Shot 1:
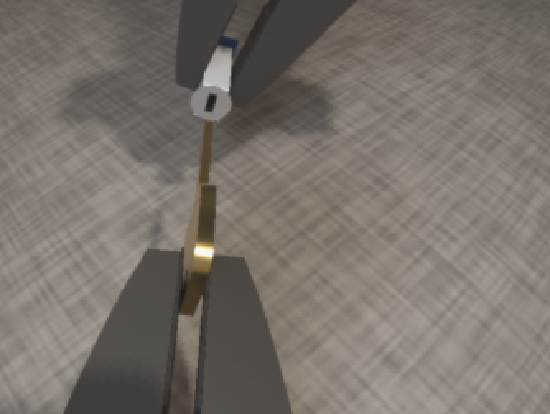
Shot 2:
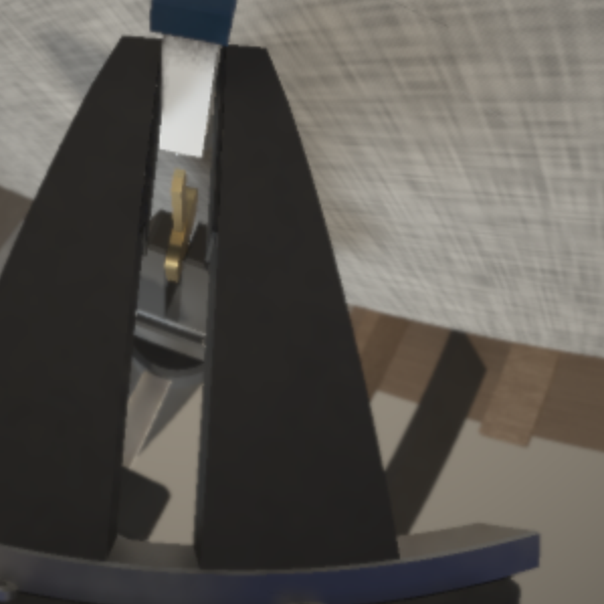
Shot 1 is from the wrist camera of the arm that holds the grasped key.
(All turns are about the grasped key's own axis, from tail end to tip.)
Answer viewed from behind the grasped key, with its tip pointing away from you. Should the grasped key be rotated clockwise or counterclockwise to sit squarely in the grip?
counterclockwise
